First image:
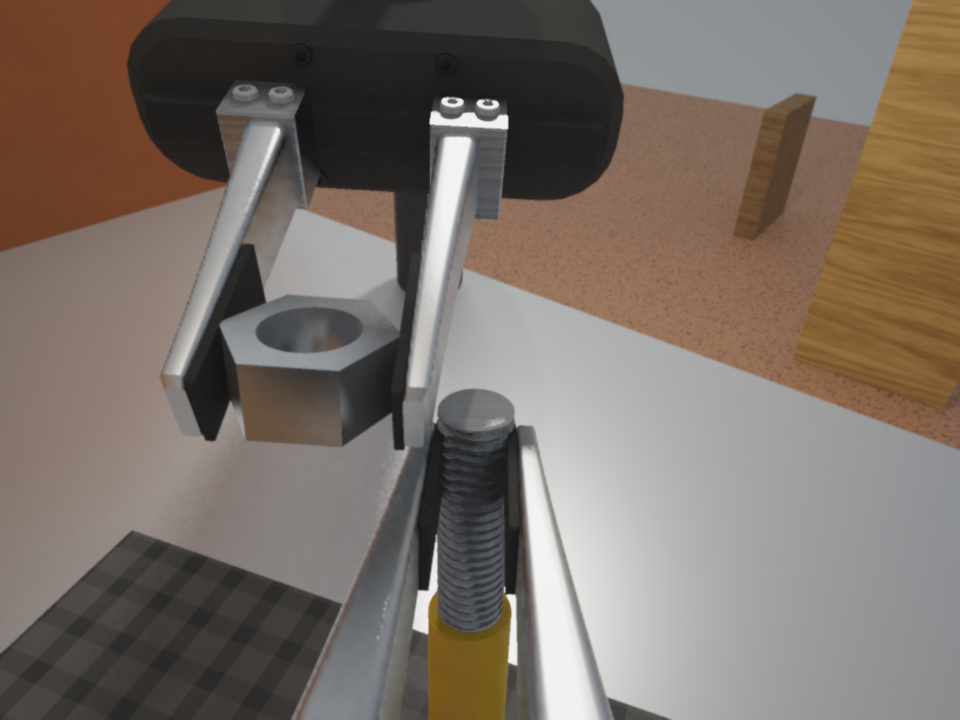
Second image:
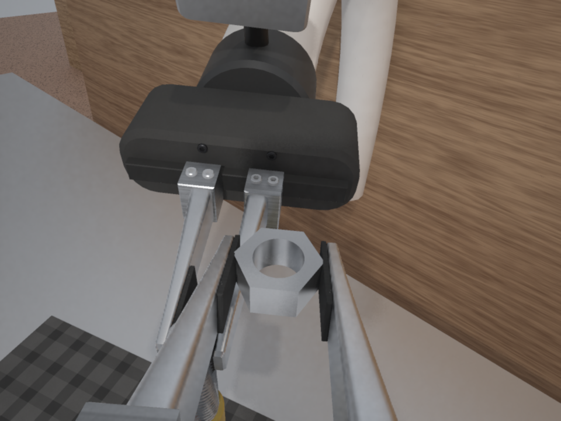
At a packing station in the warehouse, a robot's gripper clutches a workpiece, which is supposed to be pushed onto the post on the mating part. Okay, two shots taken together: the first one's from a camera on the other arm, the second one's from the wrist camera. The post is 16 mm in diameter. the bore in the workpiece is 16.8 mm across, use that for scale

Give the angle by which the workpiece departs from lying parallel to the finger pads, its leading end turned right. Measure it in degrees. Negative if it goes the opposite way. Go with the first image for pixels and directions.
0
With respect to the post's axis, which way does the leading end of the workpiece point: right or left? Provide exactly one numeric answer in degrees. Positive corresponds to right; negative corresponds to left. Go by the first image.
-2
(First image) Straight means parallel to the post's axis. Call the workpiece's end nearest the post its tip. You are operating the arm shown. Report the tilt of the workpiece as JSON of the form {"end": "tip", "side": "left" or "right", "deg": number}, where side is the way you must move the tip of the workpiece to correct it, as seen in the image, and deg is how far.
{"end": "tip", "side": "right", "deg": 2}
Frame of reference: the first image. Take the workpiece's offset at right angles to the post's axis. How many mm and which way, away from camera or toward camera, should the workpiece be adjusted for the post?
13 mm away from the camera.
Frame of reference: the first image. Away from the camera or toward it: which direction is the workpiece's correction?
Away from the camera.
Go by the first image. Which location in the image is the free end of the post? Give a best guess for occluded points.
[476, 407]
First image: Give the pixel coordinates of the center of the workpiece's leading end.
[315, 401]
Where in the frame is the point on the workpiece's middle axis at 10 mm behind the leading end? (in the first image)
[311, 348]
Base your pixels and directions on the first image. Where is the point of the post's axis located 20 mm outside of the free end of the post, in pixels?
[479, 315]
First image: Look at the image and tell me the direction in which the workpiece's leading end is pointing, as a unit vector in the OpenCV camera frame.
[-0.06, 0.88, 0.47]
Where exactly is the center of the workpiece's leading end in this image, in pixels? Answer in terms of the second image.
[277, 283]
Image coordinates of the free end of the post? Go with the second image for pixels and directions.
[189, 335]
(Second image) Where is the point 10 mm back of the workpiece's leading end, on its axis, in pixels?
[278, 264]
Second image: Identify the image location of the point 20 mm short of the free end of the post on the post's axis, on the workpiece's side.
[184, 300]
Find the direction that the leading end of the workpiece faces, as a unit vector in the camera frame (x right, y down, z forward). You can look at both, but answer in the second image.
[-0.04, 0.74, 0.67]
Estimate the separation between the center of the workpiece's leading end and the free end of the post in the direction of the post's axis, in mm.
11 mm
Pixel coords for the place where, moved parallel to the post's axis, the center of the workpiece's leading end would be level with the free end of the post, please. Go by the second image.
[275, 302]
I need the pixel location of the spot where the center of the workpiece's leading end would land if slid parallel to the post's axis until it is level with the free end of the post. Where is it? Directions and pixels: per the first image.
[320, 453]
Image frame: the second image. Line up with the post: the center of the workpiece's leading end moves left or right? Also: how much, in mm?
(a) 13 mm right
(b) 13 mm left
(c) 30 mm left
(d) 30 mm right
c
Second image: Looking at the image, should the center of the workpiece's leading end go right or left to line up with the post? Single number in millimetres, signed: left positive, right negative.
30
